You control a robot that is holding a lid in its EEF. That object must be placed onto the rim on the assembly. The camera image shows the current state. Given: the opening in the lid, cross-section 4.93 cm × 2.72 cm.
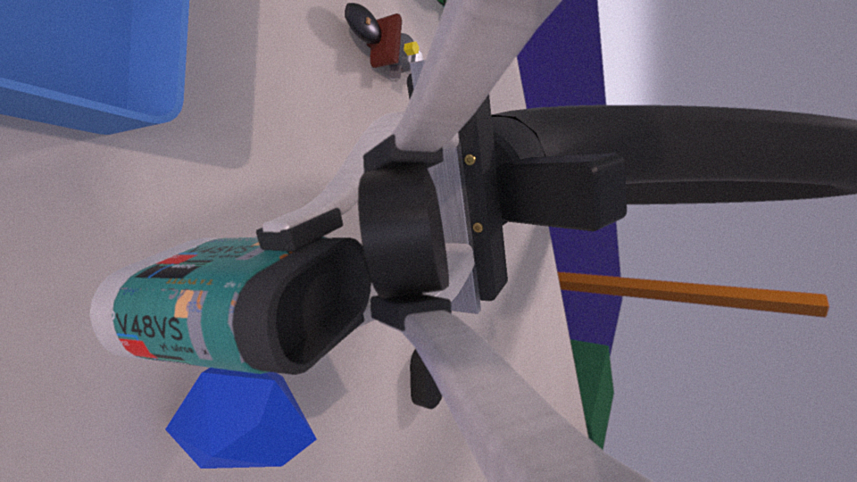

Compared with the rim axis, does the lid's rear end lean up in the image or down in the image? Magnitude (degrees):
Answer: 8° up
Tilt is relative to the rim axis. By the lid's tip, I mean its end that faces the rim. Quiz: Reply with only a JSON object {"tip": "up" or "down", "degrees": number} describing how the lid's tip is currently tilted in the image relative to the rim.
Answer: {"tip": "down", "degrees": 8}
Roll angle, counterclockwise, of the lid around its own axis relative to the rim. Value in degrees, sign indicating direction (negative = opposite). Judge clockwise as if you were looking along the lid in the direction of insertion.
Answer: -22
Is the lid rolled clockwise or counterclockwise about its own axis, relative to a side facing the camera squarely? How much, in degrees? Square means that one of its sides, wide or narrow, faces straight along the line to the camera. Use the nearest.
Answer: 6° clockwise
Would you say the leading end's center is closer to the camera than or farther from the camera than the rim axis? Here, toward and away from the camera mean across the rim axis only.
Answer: Farther
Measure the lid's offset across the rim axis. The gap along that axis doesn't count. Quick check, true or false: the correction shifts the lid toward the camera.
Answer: True
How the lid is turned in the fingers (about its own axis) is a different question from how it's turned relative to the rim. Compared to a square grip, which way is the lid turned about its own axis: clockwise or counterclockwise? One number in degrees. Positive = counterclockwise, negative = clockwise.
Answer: -4
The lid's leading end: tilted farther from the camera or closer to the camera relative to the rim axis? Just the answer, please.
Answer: Closer
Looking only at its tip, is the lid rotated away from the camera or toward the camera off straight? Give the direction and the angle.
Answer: Toward the camera, 16°
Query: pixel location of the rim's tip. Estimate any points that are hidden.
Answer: x=328, y=299
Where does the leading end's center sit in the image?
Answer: x=384, y=238
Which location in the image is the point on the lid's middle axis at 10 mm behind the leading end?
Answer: x=419, y=233
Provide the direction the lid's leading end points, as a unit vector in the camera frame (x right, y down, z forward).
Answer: [-0.98, 0.15, 0.10]
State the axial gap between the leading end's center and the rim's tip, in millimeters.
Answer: 13.8
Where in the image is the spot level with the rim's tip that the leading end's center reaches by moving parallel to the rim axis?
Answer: x=342, y=239
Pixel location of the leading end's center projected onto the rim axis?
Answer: x=372, y=300
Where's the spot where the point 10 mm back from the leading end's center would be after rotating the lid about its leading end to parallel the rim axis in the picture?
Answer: x=417, y=238
